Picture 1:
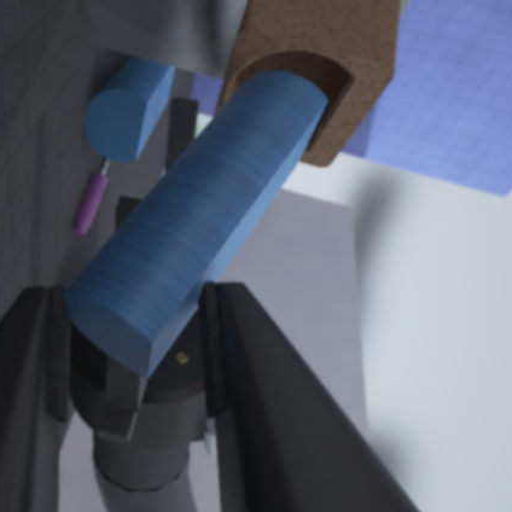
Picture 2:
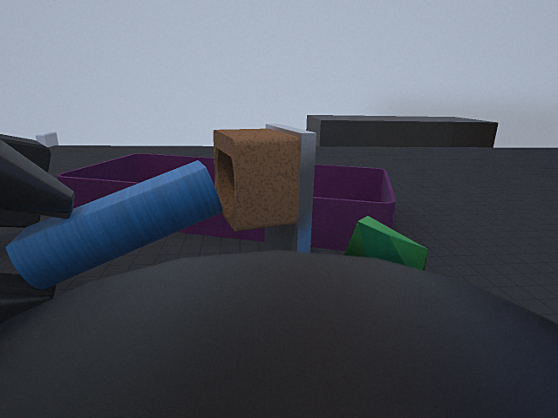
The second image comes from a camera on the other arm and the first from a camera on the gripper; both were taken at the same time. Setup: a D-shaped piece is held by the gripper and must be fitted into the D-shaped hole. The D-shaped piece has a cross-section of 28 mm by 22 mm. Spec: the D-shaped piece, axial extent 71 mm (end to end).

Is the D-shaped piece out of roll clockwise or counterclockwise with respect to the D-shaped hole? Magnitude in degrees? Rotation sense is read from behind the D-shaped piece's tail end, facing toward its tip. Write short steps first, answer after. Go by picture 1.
Across its tip, its midline runs from [243, 104] to [321, 142]
Matched to the D-shaped hole, that would run from [244, 101] to [320, 144]
So it's rolled about 4° counterclockwise
=> 4 deg counterclockwise

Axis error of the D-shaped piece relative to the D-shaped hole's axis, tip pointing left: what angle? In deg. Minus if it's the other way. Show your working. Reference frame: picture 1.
Tip at [281, 122]
50 mm back along its center line: [174, 263]
If it were straight, that would be at [244, 297]
The difference has a component of 74.5 px left
At about 4.75 px/mm, that's 74.5 / 4.75 = 15.7 mm
Its tail end leans asin(15.7 / 50) = 18° that way, so its tip points right
=> -18

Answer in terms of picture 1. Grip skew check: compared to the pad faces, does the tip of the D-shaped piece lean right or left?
Right

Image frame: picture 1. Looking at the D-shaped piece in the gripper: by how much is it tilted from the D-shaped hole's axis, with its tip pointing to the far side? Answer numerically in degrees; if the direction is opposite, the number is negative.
5

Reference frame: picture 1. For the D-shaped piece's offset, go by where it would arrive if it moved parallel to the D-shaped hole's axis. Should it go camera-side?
No.

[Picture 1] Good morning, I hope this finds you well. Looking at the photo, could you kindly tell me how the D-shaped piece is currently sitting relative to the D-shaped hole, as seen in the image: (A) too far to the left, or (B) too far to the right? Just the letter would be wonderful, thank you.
A

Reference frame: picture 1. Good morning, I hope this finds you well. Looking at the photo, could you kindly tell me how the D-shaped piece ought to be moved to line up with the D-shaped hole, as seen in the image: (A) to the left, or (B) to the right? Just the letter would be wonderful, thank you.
B
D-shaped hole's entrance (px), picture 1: [289, 107]
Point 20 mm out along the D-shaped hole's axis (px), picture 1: [277, 167]
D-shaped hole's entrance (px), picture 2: [223, 177]
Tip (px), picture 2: [209, 181]
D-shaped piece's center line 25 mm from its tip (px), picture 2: [150, 205]
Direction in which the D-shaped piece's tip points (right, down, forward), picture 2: [0.89, -0.40, 0.23]
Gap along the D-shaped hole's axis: 6.2 mm
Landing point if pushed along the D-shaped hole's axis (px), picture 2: [223, 180]
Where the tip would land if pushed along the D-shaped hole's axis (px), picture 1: [285, 105]

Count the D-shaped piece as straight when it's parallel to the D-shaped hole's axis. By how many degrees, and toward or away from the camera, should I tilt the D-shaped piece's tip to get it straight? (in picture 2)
6 degrees, away from the camera.

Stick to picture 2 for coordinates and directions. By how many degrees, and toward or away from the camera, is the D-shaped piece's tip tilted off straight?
6 degrees, toward the camera.
